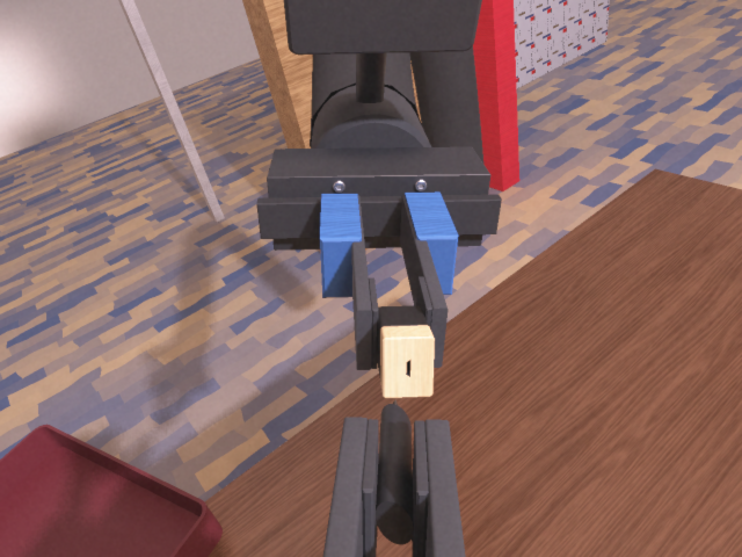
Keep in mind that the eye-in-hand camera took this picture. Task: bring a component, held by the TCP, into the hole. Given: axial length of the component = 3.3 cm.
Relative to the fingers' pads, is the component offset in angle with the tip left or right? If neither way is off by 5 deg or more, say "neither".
neither
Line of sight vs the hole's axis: 27.8 deg
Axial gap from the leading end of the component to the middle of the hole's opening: 2.07 cm
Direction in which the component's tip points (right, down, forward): [0.05, -0.40, 0.91]
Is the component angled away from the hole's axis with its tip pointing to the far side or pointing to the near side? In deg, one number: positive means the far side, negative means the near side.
-4.8
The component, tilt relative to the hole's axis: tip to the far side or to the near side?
Near side
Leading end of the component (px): (396, 403)
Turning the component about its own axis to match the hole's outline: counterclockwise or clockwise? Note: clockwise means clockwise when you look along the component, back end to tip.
Clockwise
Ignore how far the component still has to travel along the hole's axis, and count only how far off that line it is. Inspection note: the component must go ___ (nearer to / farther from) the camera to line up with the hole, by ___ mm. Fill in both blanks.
Farther from, 3.0 mm
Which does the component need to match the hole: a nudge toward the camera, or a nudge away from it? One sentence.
It needs a nudge away from the camera.
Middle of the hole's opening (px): (408, 368)
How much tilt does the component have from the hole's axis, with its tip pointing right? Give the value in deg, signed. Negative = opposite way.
7.9
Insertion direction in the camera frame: [-0.06, -0.30, 0.95]
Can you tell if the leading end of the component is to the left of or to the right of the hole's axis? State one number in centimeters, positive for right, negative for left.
-0.48
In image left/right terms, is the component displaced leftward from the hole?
Yes
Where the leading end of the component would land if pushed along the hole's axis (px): (388, 362)
